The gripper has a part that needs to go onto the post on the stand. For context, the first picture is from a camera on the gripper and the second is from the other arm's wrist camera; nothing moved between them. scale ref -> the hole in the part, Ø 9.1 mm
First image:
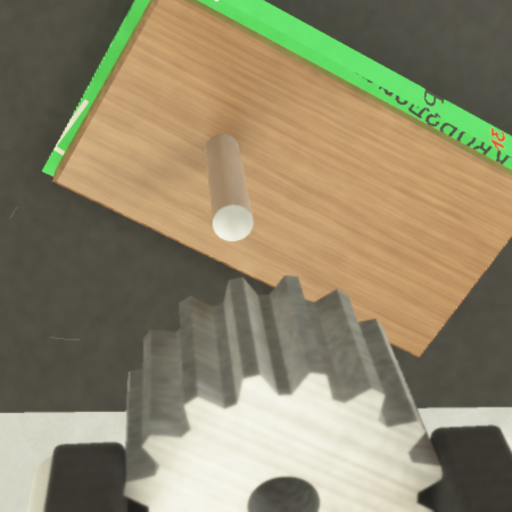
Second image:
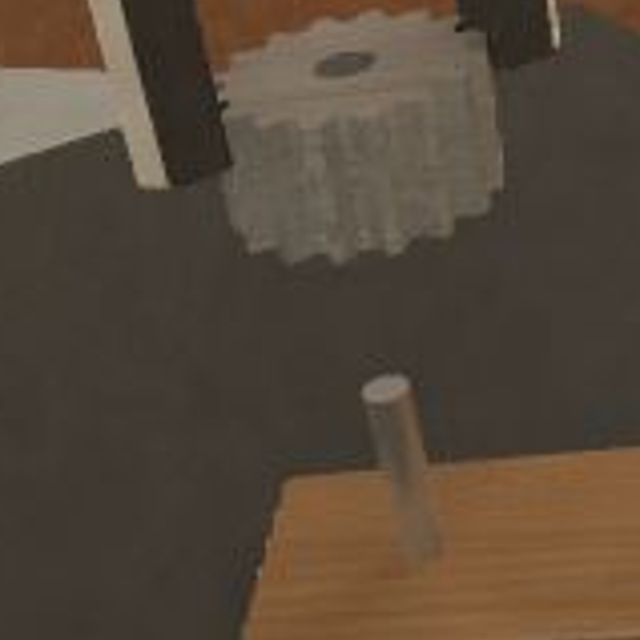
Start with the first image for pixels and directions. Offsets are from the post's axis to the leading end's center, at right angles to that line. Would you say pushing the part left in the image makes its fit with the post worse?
No
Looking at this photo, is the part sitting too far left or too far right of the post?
It's sitting too far right.
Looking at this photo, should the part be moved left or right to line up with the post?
It should be moved left.
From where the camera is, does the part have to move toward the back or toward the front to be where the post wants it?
front
